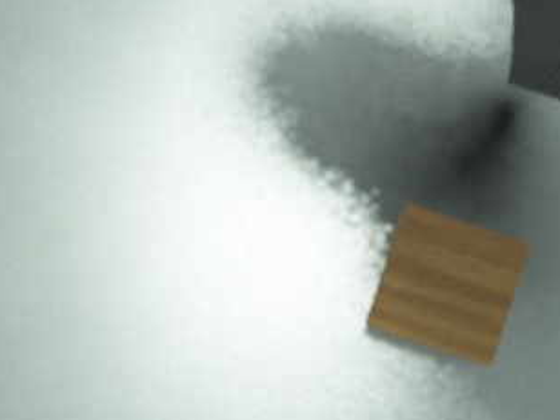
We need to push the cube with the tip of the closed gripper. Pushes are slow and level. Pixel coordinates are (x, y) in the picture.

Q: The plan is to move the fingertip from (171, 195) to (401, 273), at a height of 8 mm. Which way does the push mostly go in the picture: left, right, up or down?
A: right

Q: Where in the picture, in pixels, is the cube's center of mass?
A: (443, 286)

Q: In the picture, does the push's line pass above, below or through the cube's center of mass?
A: Through it

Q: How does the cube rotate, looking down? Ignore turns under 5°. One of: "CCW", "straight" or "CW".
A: straight
